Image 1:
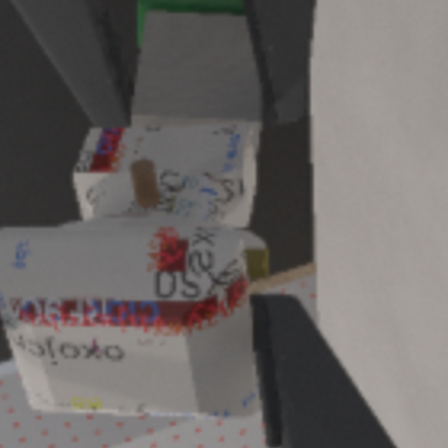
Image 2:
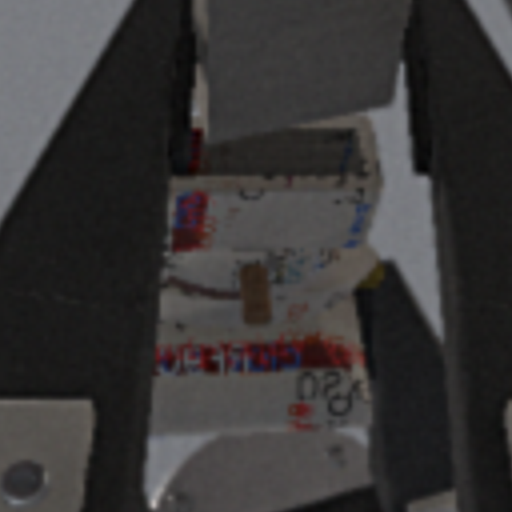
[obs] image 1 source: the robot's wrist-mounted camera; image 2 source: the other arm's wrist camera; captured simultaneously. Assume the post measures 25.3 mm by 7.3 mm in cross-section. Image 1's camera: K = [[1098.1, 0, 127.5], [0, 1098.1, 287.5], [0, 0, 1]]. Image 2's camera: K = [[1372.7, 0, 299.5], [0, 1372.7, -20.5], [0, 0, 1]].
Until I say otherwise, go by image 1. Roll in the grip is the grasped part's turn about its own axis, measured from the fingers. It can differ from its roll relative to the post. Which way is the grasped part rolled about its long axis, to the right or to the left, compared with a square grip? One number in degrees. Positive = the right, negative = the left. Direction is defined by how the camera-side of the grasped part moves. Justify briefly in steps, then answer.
Across its leading end, its midline runs from (95, 155) to (254, 152)
Square in the fingers, that would run from (94, 144) to (254, 163)
So it's rolled about 9° to the left
So: -9
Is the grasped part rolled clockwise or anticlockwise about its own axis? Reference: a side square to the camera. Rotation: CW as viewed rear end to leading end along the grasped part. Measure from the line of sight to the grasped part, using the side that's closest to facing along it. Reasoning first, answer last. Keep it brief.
Across its leading end, its midline runs from (95, 155) to (254, 152)
Square to the camera, that would run from (95, 132) to (251, 175)
So it's rolled about 20° anticlockwise
So: anticlockwise
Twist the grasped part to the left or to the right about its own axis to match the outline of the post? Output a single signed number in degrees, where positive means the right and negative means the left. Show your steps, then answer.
Across its leading end, its midline runs from (95, 155) to (254, 152)
Matched to the post, that would run from (94, 144) to (254, 163)
So it's rolled about 10° to the left
So: 10
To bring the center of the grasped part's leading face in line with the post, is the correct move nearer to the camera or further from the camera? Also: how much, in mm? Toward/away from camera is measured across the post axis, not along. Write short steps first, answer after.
Image 1: leading end at (173, 153), post at (194, 133)
Image 2: leading end at (268, 151), post at (294, 102)
Let g be the gap along the axis, d the offset away from image 1's camera, and s the offset to the right in image 1
s ≈ -3.7 mm
In image 1 it looks 4.1 mm out along the axis: 0.6 g + 0.8 d + 0.01 s = 4.1
In image 2 it looks 6.9 mm out along the axis: 0.58 g - 0.76 d - 0.3 s = 6.9
Solving: g = 8.5 mm, d = -1.2 mm
So: further, 1.2 mm
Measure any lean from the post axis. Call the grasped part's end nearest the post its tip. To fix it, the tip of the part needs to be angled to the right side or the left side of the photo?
It needs to be angled to the left side.
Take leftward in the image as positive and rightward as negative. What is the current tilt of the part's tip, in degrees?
-6°
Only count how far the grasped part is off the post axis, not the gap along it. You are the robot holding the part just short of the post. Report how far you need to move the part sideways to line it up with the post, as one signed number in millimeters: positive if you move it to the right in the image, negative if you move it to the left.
+3.7 mm
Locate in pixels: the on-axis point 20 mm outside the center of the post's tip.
(189, 198)
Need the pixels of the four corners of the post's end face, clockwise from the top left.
(130, 114), (260, 121), (257, 151), (130, 144)
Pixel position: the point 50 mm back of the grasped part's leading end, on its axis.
(121, 340)
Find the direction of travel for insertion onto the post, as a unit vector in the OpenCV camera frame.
[0.09, -0.70, 0.71]
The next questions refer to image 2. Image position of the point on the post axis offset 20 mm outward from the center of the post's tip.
(288, 184)
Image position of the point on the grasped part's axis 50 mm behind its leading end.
(230, 333)
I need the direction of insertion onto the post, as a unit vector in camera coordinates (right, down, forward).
[0.05, -0.65, -0.76]
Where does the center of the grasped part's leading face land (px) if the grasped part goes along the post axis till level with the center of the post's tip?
(270, 115)
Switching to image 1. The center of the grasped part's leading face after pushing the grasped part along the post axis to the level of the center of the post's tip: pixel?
(176, 127)
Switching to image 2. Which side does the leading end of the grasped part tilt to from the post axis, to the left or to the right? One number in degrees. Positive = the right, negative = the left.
5
